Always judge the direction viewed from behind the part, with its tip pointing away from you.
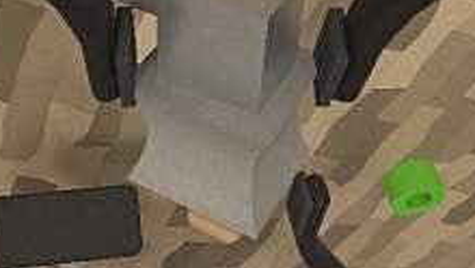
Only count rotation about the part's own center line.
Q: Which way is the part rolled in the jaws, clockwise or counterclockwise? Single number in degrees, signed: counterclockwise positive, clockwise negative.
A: -30.7
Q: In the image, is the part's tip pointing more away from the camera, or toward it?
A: Away
